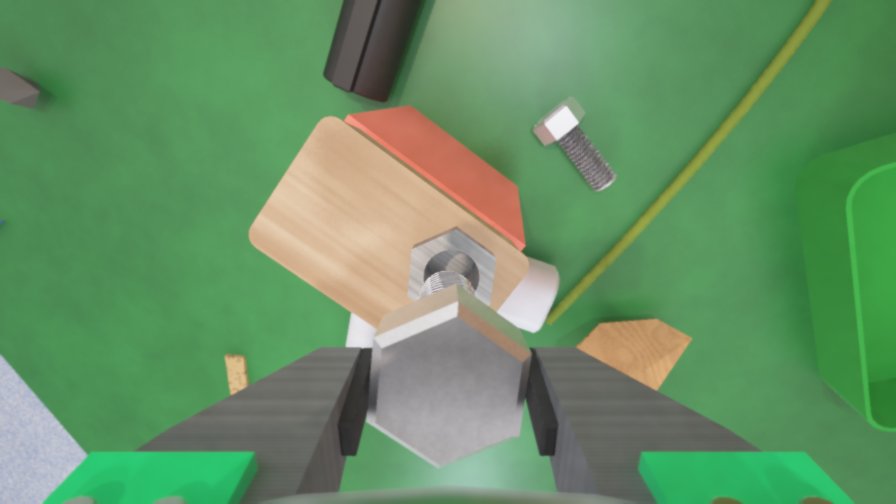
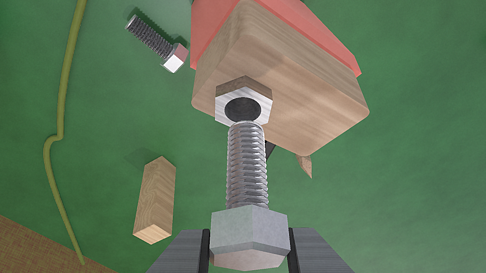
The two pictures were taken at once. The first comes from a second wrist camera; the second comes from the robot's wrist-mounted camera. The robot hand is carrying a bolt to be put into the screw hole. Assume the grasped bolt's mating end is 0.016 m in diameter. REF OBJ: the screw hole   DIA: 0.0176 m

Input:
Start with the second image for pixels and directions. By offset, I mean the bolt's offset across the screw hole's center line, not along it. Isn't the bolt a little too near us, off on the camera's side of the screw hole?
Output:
Yes
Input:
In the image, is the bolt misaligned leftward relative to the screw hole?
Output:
No
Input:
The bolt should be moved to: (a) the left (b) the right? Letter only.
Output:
a
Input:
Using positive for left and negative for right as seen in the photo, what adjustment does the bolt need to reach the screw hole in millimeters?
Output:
+1.3 mm
